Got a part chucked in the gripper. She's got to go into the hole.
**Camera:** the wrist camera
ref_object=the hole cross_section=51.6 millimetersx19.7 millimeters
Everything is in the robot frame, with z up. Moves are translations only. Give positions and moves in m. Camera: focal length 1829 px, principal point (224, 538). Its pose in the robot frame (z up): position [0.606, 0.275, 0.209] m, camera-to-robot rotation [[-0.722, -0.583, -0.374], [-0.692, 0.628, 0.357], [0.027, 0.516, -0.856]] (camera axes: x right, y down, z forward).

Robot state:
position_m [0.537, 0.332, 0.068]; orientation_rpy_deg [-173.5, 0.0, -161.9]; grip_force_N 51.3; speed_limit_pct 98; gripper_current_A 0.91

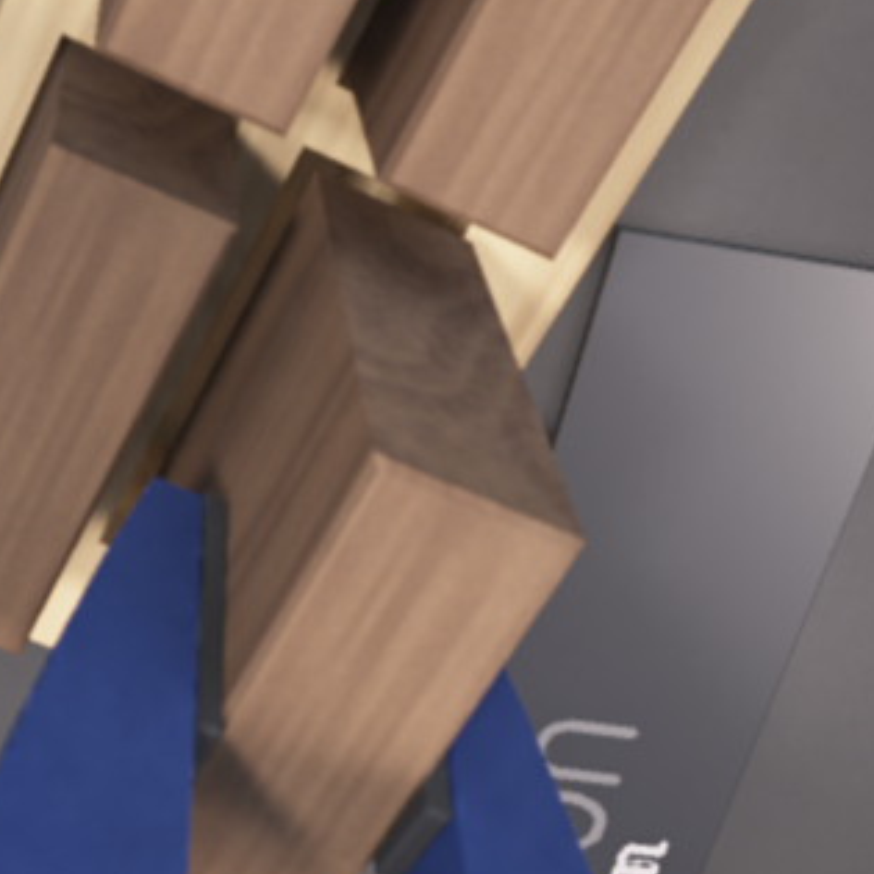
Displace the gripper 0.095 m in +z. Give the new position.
[0.537, 0.332, 0.163]
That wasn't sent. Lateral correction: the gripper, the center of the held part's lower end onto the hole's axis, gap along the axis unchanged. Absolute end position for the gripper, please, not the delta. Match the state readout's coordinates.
[0.537, 0.333, 0.068]
